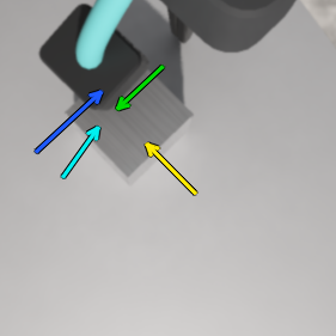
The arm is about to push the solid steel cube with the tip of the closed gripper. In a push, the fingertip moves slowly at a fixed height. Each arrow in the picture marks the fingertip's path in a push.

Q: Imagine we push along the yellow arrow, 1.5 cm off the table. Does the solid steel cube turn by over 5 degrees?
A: No
